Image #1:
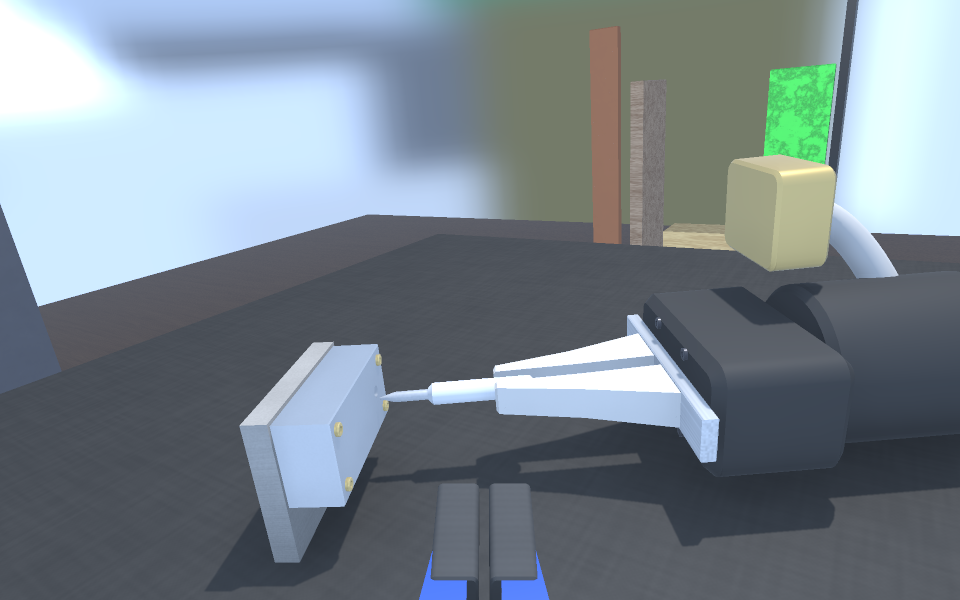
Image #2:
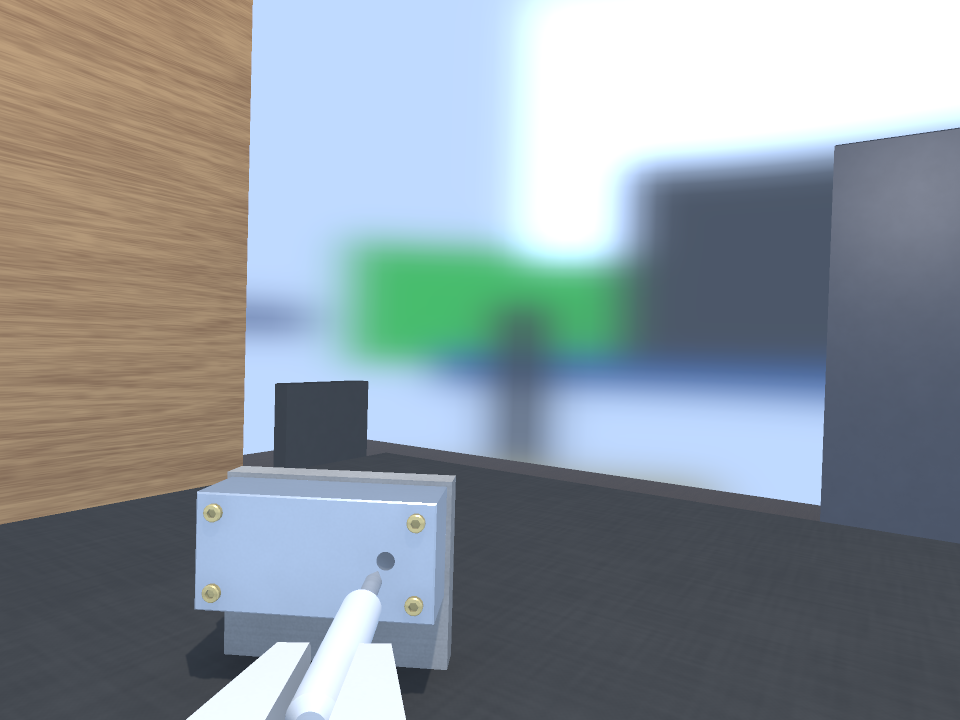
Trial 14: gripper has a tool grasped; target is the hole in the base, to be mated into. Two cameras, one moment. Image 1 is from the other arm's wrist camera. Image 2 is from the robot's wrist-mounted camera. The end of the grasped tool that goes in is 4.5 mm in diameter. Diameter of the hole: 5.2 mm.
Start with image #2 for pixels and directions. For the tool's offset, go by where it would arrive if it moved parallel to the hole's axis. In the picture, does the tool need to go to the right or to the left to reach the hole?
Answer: It needs to go to the right.

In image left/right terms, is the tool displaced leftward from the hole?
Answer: Yes

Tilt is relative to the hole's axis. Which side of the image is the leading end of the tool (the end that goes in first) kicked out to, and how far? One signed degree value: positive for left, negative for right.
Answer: 5.2°

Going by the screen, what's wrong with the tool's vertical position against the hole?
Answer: It's low

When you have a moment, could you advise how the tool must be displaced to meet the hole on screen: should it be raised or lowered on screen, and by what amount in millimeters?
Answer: Raised, 2.5 mm
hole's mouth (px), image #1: (375, 391)
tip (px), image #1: (379, 398)
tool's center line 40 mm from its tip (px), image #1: (471, 390)
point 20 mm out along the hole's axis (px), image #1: (420, 389)
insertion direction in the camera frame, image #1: [-0.99, 0.05, 0.09]
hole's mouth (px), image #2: (385, 561)
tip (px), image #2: (377, 572)
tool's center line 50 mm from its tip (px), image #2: (335, 669)
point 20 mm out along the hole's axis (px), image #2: (366, 589)
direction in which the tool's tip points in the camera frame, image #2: [-0.01, -0.02, 1.00]
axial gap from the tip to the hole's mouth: 0.18 cm
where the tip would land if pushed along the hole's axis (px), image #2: (379, 570)
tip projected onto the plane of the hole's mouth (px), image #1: (375, 398)

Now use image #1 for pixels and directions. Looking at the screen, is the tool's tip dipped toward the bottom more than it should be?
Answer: Yes

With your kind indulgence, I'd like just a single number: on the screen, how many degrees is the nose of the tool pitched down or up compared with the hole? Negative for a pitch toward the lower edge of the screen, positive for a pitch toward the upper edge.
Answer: -2.4°

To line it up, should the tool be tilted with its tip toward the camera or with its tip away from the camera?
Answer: Tilt it 4.7° with its tip away from the camera.

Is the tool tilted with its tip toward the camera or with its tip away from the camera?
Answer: It's tilted 4.7° with its tip toward the camera.
